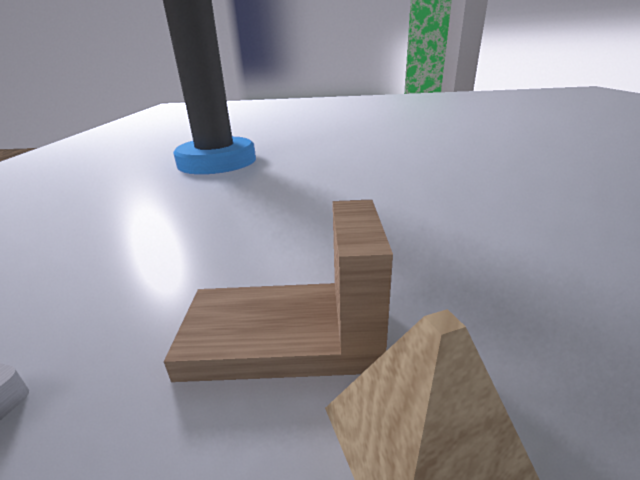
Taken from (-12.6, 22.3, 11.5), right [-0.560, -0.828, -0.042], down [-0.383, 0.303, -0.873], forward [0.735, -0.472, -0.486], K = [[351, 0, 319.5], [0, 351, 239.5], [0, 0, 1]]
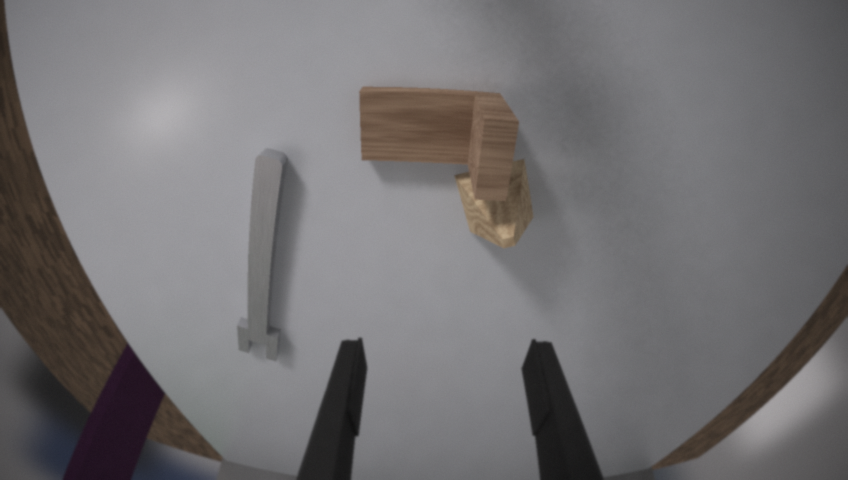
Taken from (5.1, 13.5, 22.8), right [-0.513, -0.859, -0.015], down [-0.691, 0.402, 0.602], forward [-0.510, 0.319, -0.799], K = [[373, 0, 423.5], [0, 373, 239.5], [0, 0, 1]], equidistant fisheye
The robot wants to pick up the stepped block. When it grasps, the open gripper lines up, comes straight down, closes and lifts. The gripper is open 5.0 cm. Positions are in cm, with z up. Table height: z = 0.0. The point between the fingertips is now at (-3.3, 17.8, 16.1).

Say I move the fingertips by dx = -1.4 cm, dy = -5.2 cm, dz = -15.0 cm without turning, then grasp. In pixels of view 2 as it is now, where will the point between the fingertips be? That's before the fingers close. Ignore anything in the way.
(522, 133)

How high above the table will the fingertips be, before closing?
1.1 cm

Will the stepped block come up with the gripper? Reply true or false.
false

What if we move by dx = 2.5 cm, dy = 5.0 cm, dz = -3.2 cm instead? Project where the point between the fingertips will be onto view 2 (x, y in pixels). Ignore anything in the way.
(298, 287)

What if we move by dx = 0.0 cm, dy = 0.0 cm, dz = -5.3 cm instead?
(442, 247)

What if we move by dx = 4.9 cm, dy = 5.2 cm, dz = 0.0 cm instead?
(219, 312)

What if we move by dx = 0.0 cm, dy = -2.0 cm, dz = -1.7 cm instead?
(499, 293)

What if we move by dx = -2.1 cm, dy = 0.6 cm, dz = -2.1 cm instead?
(457, 342)

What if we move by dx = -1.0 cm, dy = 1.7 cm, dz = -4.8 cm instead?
(420, 287)

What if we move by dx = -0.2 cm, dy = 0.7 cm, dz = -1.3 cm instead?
(429, 333)

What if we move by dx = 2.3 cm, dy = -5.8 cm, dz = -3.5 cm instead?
(570, 159)
